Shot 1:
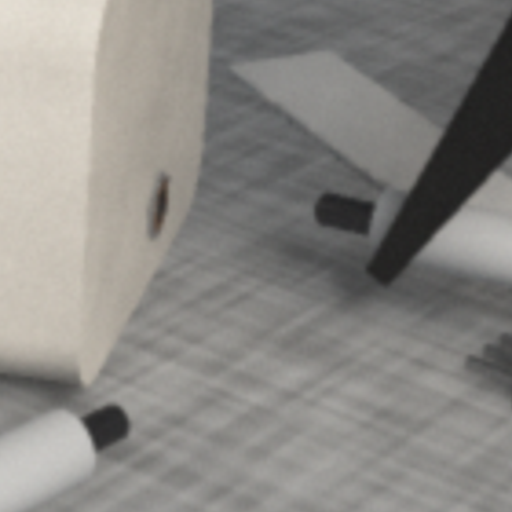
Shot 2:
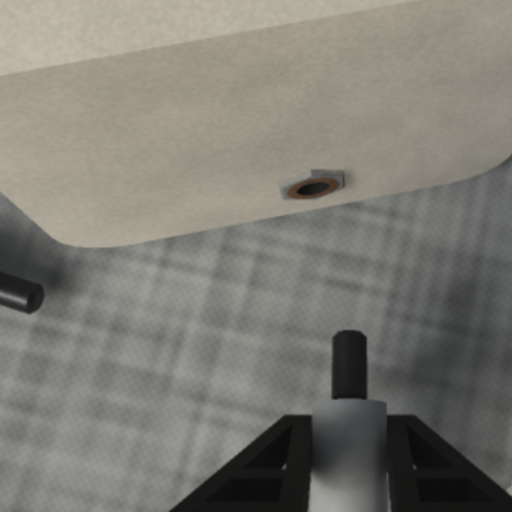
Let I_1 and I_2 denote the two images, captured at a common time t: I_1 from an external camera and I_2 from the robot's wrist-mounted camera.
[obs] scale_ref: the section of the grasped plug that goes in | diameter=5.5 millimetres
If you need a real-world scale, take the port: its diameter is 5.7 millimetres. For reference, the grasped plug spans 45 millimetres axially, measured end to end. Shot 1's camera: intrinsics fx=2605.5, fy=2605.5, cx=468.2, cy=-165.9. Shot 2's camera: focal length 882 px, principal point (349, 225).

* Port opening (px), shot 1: (161, 205)
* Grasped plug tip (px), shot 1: (318, 207)
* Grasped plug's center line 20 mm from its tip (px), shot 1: (434, 233)
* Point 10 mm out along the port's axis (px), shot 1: (221, 214)
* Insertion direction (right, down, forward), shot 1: [-0.99, -0.12, 0.10]
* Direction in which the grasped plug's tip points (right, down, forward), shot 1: [-0.94, -0.17, 0.29]
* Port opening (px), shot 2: (313, 188)
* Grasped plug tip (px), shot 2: (349, 332)
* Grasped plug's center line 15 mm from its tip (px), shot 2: (349, 430)
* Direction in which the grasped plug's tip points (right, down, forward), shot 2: [0.00, -0.95, 0.31]
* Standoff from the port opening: 26 mm
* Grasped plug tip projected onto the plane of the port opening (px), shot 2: (318, 180)
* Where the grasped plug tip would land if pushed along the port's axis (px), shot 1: (163, 185)
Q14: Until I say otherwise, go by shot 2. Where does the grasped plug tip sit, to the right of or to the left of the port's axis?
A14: Right
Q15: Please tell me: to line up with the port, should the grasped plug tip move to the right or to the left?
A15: Left
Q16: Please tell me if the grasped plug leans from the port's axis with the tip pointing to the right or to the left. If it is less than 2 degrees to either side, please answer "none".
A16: Right
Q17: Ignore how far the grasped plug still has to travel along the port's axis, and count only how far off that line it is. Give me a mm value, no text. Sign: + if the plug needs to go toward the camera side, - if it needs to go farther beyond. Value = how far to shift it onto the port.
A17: -3
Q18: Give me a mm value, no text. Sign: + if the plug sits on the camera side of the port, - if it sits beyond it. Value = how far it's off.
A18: 3
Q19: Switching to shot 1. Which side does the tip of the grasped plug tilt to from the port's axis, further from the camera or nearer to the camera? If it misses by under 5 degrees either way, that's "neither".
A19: Further
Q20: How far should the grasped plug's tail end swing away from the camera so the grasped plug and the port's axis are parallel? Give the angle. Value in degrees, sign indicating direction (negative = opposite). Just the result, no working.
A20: 11
